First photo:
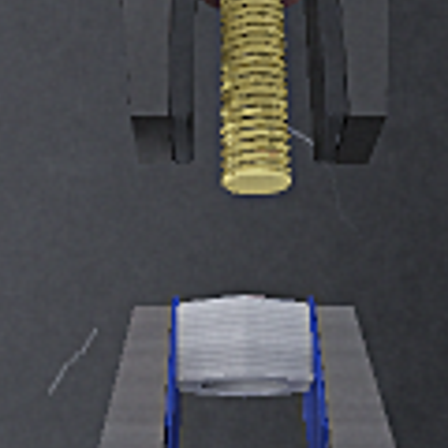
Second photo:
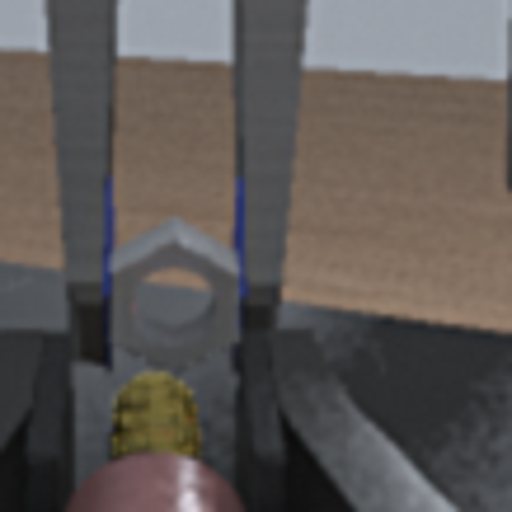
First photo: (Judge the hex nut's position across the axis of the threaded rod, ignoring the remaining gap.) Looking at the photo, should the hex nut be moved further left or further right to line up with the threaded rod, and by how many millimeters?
Further right, 2 mm

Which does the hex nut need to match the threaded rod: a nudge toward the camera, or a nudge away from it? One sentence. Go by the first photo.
It needs a nudge away from the camera.
